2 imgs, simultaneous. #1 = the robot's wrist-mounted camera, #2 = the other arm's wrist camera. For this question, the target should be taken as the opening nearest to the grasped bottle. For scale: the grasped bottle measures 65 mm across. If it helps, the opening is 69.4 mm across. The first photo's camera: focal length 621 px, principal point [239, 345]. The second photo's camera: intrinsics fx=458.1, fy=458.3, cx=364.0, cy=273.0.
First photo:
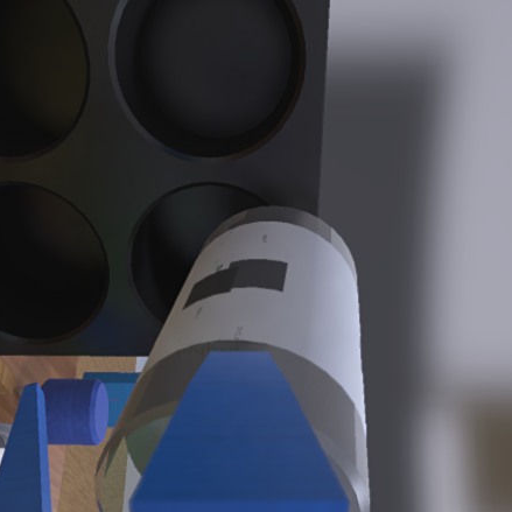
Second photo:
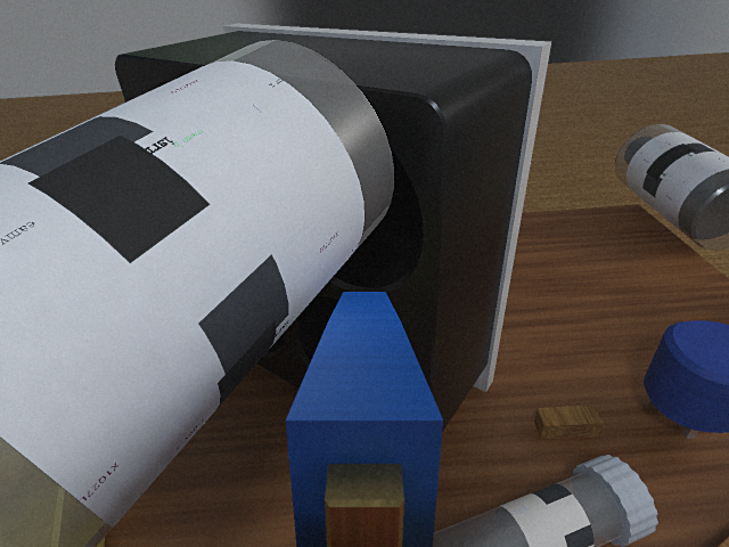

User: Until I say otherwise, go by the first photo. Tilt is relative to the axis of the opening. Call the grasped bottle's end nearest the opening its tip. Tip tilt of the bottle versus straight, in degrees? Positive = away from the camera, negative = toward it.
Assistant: -6°
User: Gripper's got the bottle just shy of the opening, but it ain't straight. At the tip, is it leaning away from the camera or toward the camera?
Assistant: Toward
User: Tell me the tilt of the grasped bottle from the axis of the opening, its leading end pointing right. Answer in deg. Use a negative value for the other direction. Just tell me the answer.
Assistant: +6
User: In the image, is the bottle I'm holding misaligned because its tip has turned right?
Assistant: Yes
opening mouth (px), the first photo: [211, 269]
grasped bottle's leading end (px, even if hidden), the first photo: [275, 282]
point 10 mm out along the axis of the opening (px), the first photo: [209, 276]
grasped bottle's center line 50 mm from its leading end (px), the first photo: [262, 344]
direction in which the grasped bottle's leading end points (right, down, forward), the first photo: [0.14, -0.51, 0.85]
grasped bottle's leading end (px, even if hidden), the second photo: [304, 150]
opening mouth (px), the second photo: [336, 209]
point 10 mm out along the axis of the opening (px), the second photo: [318, 220]
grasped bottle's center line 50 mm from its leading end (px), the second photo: [187, 241]
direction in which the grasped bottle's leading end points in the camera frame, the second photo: [0.50, -0.61, 0.62]
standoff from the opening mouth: 13.3 mm
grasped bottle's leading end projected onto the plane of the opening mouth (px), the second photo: [331, 137]
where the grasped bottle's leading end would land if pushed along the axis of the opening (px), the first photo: [274, 271]
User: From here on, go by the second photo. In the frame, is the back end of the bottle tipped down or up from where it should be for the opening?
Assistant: down
